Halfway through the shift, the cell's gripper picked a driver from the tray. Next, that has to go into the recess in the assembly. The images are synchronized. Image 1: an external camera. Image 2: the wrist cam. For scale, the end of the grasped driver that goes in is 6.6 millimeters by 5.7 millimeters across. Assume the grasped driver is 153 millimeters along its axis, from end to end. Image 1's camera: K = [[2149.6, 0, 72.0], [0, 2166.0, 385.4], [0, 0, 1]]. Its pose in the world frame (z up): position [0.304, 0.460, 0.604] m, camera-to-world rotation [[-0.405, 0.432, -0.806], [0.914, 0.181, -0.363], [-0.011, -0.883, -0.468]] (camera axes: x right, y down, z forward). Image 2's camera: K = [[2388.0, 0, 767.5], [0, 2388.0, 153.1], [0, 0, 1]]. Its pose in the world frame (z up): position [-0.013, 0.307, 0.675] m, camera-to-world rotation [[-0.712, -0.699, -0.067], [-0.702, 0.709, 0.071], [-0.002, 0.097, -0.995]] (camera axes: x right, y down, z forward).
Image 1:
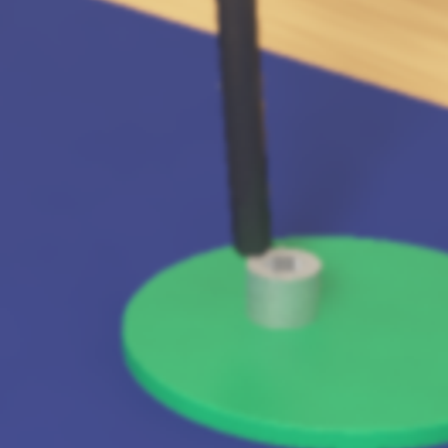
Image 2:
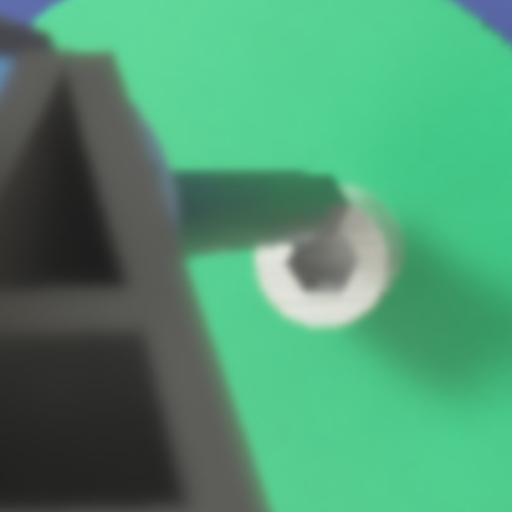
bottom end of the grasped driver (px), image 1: [253, 251]
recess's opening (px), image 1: [283, 264]
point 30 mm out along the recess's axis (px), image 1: [290, 91]
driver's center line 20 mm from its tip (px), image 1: [245, 139]
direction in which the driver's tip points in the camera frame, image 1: [0.10, 0.85, 0.51]
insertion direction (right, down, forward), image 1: [0.01, 0.88, 0.47]
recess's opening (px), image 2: [322, 261]
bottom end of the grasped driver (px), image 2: [316, 205]
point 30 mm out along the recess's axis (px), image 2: [252, 313]
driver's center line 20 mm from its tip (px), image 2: [265, 208]
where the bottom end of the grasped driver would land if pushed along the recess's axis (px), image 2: [323, 201]
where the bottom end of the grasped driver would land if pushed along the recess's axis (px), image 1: [252, 269]

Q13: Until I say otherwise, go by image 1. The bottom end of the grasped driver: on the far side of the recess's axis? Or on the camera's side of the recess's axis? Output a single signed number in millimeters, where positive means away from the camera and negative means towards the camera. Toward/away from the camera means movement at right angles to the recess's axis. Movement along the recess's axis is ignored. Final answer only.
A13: -2.3

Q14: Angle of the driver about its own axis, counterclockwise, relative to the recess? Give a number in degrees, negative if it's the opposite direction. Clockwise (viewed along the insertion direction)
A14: -1

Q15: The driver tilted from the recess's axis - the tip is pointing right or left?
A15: right

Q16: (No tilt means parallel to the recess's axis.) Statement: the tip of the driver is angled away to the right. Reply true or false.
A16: true

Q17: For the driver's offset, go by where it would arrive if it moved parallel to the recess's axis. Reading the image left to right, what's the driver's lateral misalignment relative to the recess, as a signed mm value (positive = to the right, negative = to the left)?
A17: -5.1 mm

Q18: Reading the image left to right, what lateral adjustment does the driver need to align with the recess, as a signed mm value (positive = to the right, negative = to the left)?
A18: +5.1 mm

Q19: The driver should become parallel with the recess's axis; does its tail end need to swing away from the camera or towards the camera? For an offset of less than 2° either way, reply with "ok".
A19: away

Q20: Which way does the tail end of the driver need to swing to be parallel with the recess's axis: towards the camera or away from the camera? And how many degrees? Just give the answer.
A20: 4° away
